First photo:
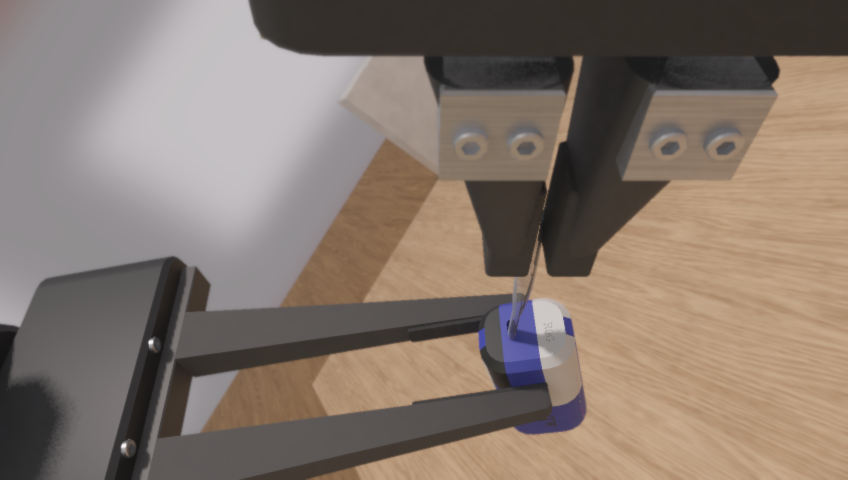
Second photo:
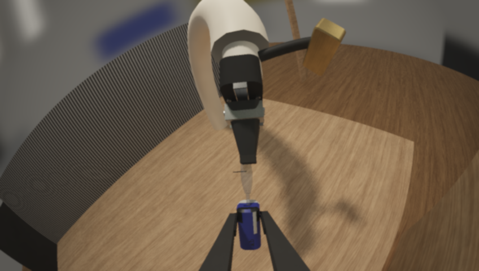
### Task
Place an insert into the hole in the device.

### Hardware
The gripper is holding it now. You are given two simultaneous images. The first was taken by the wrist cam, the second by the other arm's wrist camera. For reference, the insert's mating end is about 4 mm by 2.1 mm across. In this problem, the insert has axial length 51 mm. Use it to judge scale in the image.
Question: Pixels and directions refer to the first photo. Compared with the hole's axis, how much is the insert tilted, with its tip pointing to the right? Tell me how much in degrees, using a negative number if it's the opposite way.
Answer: -16

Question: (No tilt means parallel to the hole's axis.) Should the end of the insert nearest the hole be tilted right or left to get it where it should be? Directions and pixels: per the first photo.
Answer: right

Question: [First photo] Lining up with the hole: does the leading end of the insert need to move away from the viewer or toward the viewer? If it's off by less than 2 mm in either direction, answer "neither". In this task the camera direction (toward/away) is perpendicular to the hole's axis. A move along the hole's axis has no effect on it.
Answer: Away

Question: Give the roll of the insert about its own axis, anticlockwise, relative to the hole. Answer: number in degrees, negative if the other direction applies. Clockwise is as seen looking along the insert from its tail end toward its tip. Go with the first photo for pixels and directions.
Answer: -6

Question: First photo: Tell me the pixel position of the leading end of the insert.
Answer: (511, 333)

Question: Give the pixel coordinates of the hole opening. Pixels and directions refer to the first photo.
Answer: (511, 326)

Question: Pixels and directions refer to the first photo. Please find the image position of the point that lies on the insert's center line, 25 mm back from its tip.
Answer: (522, 282)

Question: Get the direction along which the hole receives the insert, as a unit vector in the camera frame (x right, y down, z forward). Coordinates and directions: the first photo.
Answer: [0.28, 0.61, 0.74]

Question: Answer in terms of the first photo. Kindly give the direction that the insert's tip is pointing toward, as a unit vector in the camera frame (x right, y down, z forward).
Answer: [0.00, 0.64, 0.77]

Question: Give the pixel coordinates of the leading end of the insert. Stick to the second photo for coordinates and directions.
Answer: (248, 205)

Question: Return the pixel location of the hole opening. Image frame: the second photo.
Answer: (245, 205)

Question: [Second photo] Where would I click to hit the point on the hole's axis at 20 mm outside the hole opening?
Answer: (244, 187)

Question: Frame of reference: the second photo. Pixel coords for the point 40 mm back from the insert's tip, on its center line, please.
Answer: (245, 165)

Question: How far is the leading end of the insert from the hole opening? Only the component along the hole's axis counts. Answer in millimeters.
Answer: 0.5 mm

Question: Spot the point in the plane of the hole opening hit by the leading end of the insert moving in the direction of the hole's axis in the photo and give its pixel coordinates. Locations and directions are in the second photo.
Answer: (248, 205)

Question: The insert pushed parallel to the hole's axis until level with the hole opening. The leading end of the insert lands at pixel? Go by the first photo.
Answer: (511, 334)
